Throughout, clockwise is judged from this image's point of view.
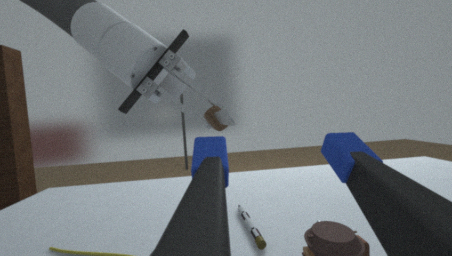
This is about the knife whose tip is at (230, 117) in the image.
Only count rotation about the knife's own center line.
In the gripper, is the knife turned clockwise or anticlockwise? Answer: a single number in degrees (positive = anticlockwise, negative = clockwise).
-17

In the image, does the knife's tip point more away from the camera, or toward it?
Toward
